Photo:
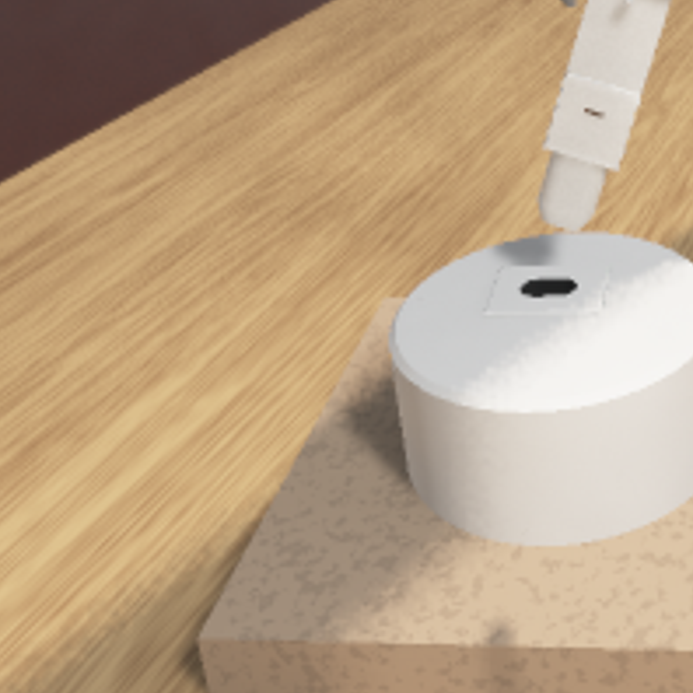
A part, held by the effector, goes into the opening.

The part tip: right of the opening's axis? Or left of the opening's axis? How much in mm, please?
4.6 mm right

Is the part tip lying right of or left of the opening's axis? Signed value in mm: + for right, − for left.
4.6

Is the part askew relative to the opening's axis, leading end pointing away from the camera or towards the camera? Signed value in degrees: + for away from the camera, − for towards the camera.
3.0

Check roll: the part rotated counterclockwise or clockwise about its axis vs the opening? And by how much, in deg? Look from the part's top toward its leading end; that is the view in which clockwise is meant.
Hard to tell from this view: probably between 11.0 degrees clockwise and 18.0 degrees counterclockwise. I'd look again from closer, or from another side.

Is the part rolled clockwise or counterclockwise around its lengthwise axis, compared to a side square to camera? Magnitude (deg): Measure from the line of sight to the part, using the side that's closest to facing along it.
Can't tell exactly from this view: probably between 16.0 degrees clockwise and 12.0 degrees counterclockwise. I'd look again from closer, or from another side.
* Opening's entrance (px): (548, 287)
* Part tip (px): (560, 221)
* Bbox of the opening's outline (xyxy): [519, 278, 577, 296]
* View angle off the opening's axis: 61.1 degrees
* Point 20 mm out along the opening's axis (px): (539, 210)
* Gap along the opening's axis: 16.0 mm
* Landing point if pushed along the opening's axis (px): (567, 283)
